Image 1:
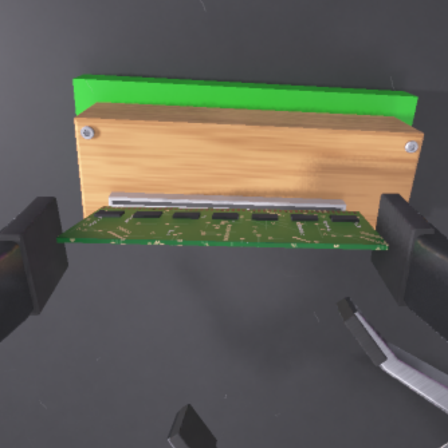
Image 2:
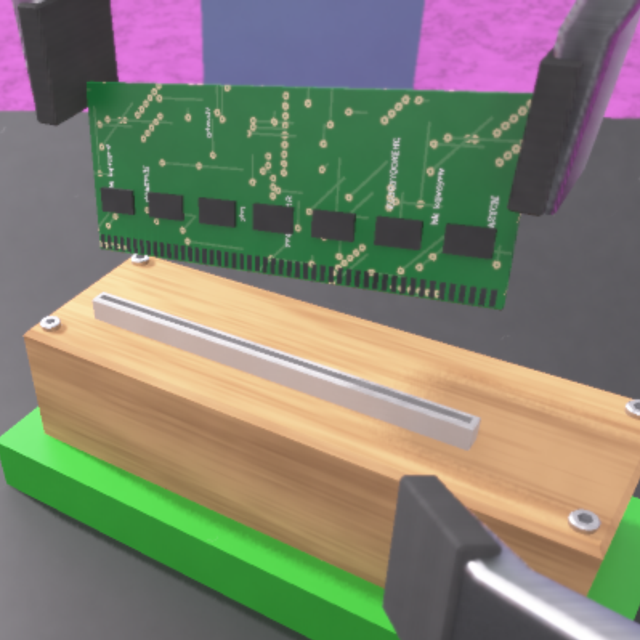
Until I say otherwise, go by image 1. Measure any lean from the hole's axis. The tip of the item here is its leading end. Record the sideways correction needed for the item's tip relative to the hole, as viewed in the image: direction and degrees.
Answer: Left, 5°
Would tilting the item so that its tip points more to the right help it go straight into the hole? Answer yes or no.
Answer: no
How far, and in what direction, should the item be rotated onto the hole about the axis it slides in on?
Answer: 3 degrees clockwise
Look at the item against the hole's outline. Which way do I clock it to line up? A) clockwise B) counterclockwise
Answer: A
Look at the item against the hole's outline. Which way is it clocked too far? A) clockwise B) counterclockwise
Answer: B
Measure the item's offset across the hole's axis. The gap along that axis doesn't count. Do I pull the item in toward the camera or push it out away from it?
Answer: Push it out away from the camera, 6 mm.
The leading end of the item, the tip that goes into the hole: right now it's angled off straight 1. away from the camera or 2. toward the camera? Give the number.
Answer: 1
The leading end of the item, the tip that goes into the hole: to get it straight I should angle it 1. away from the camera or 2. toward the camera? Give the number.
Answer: 2
